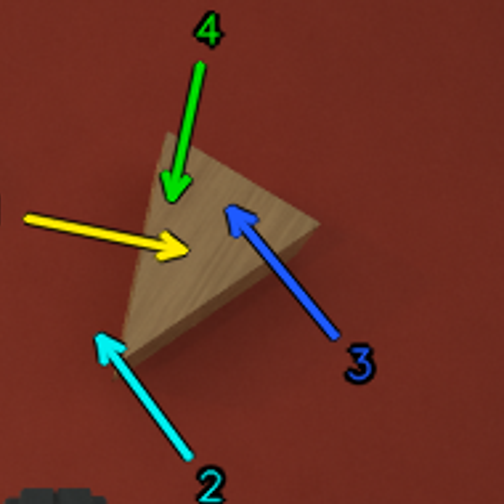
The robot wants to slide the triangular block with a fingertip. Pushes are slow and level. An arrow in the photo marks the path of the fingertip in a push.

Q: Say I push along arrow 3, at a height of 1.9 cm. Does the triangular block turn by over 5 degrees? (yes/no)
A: yes
